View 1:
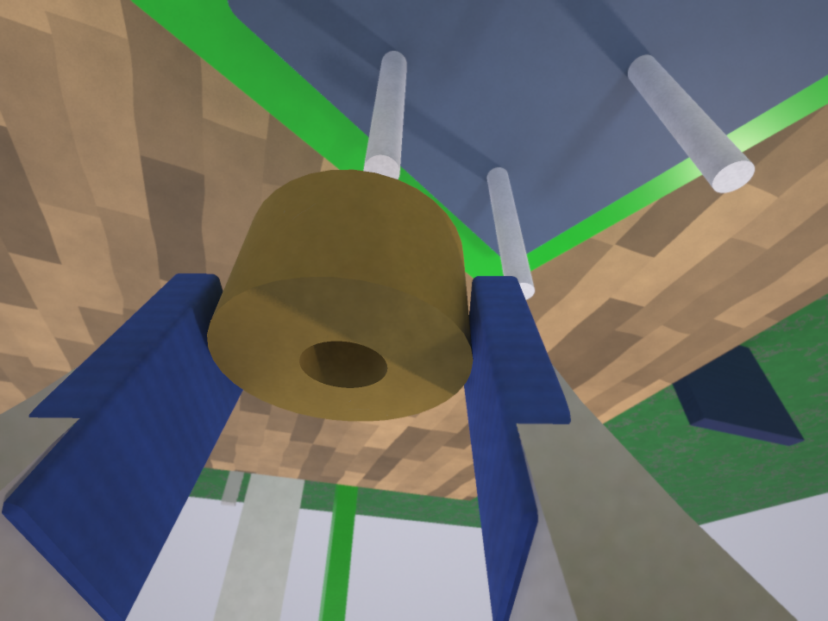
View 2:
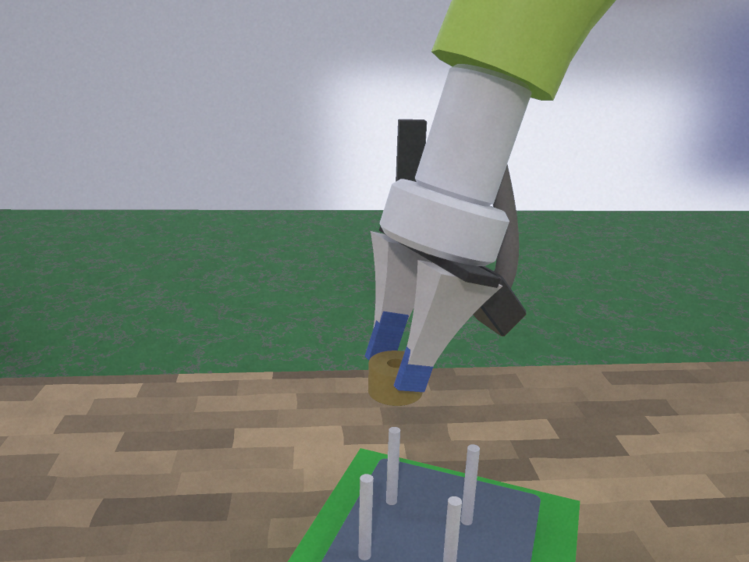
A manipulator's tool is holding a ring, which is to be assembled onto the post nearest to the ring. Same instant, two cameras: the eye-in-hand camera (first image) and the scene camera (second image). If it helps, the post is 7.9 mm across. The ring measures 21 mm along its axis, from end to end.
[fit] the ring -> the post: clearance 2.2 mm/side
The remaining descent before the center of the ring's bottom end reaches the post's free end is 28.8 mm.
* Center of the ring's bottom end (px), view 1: (358, 262)
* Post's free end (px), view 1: (381, 171)
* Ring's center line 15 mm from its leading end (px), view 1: (348, 331)
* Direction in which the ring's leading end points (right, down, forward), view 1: [0.02, -0.77, 0.64]
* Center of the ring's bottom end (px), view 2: (395, 391)
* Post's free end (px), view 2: (394, 430)
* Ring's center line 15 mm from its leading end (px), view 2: (396, 371)
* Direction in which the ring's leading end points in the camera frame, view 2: [-0.03, 0.93, 0.35]
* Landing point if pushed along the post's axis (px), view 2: (393, 428)
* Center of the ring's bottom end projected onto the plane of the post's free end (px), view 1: (372, 170)

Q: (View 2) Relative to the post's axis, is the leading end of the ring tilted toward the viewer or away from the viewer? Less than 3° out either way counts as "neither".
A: neither

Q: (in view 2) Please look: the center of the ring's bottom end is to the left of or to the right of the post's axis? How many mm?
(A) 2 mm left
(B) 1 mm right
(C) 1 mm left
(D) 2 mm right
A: C

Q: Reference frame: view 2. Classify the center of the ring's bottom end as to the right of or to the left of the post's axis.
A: Left

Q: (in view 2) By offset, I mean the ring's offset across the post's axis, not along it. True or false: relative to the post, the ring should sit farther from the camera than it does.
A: False

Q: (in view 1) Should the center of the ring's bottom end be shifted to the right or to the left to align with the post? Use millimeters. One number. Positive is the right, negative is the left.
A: 2
